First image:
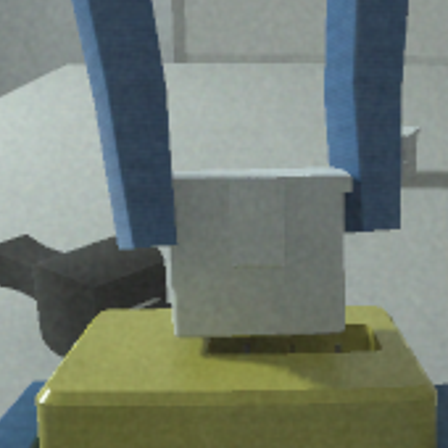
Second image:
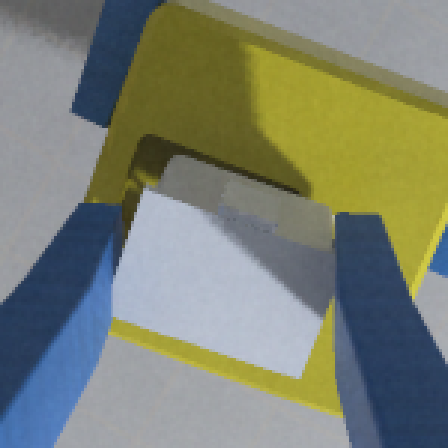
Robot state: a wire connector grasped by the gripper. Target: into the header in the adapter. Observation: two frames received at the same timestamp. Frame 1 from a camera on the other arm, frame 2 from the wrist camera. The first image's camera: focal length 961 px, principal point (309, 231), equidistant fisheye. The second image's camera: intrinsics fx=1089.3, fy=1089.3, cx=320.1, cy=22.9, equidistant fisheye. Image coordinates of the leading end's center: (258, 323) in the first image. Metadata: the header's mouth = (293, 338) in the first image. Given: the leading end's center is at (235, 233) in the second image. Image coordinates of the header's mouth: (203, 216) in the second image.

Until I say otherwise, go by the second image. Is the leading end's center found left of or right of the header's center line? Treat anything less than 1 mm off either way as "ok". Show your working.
Leading end at (235, 233), header at (203, 216)
Gap along the axis ≈ 2.1 mm
Pushed straight in, it lands at (236, 228)
Its miss has a component of 35.1 px right
Scale that way ≈ 8.0 px/mm
Offset = 35.1 / 8.0 = 4.4 mm
Answer: Right
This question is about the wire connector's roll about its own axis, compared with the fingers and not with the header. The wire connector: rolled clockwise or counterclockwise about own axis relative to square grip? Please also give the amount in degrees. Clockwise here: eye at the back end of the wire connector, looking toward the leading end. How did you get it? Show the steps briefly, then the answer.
Across its leading end, its midline runs from (155, 204) to (315, 260)
Square in the fingers, that would run from (151, 229) to (320, 235)
So it's rolled about 18° clockwise
Answer: 18° clockwise
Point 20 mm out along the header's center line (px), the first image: (291, 183)
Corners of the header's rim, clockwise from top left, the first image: (212, 326), (369, 323), (383, 351), (206, 354)
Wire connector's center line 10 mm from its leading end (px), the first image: (256, 246)
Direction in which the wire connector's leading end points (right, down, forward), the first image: [0.02, 0.99, 0.13]
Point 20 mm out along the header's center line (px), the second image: (184, 267)
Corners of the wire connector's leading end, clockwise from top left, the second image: (173, 151), (335, 207), (296, 311), (137, 256)
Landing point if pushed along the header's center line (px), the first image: (258, 339)
